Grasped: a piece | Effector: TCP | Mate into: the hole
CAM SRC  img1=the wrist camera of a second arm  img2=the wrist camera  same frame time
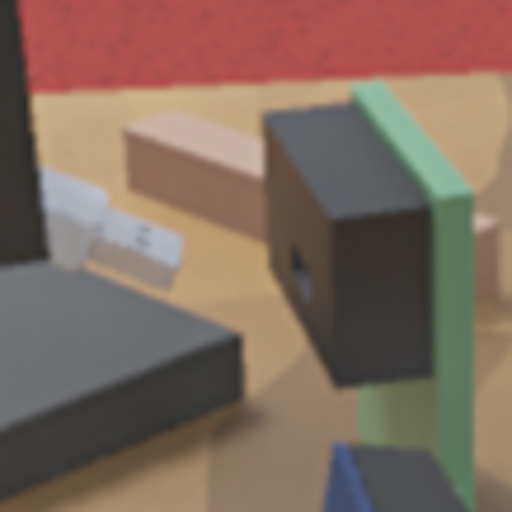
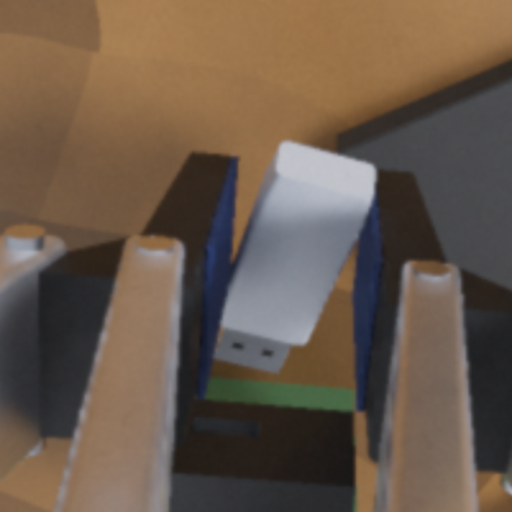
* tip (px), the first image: (176, 265)
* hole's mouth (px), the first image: (300, 271)
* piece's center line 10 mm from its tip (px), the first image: (108, 238)
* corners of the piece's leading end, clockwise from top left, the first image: (183, 236), (180, 265), (168, 294), (171, 264)
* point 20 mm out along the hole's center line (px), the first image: (157, 289)
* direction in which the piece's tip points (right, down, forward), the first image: [0.93, 0.36, 0.10]
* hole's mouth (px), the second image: (225, 427)
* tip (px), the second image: (247, 356)
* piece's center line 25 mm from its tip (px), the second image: (281, 274)
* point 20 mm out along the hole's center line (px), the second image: (232, 333)
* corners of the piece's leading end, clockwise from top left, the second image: (216, 337), (281, 353), (278, 374), (212, 358)
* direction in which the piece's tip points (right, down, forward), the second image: [-0.30, 0.61, 0.73]
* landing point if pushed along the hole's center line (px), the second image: (241, 434)
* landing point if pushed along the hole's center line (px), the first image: (294, 250)
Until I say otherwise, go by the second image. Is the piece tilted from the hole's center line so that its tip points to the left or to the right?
left
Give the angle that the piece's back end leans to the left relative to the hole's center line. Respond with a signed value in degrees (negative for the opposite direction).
-10
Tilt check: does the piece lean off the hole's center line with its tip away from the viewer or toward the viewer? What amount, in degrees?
27 degrees away
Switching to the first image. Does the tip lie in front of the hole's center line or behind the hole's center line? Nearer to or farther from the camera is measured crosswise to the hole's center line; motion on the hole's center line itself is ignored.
behind
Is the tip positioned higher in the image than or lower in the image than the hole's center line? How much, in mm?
3 mm higher
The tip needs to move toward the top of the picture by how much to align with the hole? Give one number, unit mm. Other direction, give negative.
-3
